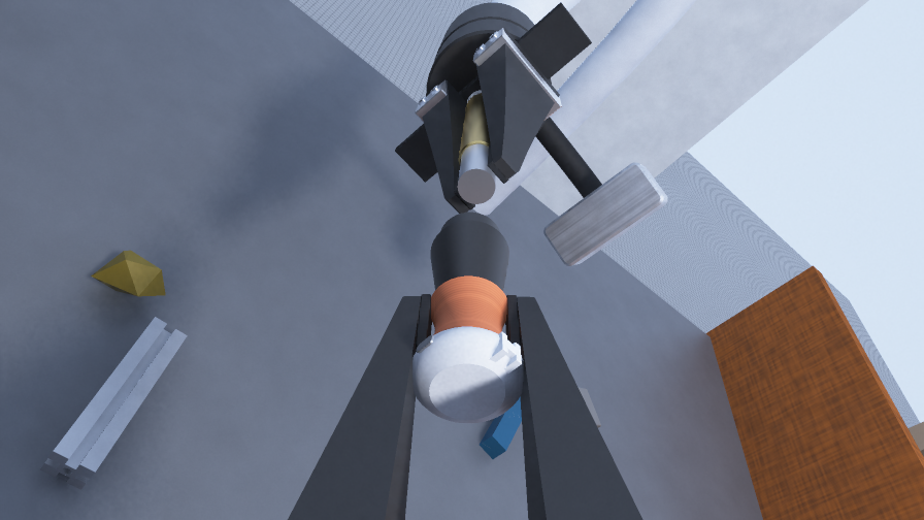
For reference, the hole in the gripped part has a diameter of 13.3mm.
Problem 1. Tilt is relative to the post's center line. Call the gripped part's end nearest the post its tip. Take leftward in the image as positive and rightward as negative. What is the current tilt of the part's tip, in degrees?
1.7°
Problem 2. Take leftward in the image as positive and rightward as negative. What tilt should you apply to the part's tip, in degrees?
-1.7°
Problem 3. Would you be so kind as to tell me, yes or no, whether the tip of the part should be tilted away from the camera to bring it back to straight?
Yes
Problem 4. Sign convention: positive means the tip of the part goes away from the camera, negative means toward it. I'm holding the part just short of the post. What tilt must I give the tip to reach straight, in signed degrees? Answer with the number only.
3.3
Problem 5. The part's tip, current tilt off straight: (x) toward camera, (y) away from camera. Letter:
x
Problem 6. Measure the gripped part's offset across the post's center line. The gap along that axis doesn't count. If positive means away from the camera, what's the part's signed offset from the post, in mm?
+3 mm
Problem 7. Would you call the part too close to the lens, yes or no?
No
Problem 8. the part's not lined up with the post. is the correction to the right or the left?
to the right
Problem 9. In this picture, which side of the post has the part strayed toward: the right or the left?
It has strayed toward the left.
